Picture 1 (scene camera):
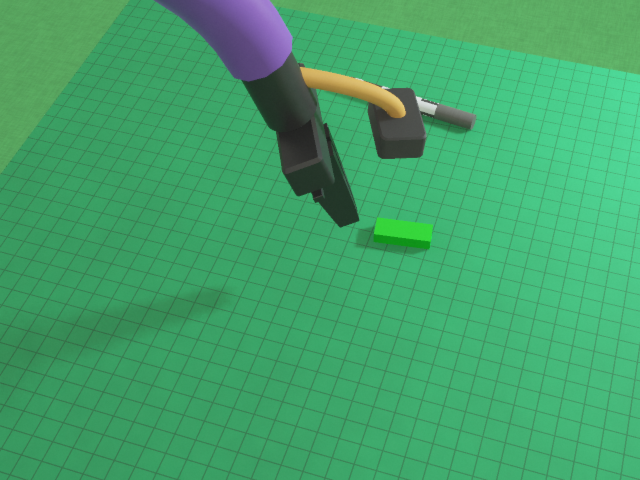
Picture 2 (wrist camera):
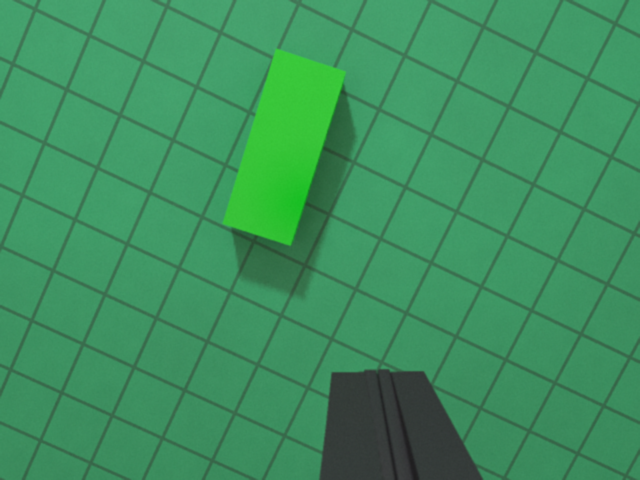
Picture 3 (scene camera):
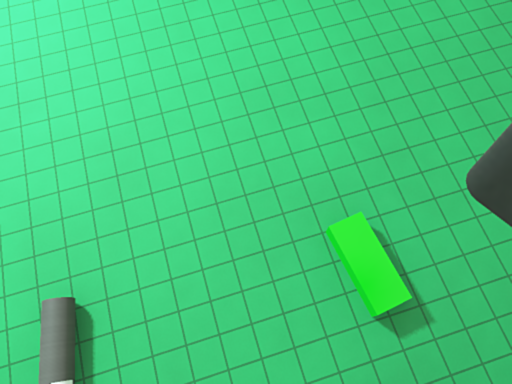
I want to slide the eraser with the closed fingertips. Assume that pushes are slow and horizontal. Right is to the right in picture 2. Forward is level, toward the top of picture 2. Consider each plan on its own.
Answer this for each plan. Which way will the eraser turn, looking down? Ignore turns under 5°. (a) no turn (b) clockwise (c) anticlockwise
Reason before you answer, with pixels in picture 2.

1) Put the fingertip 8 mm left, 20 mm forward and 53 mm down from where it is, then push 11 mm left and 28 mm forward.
Center of mass: (284, 151)
Path: (327, 264) to (292, 170)
The line of the push goes through the center of mass.
The fingertip meets that side 51° from head-on, so it slides along it, and the force ends up left of the center of mass.
That turns it clockwise.
Answer: b

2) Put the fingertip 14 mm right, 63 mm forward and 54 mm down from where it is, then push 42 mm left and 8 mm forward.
Center of mass: (284, 151)
Path: (400, 120) to (259, 95)
Looking along the push, its line passes 15 mm right of the center of mass.
Pushing on the right turns it counterclockwise.
Answer: c
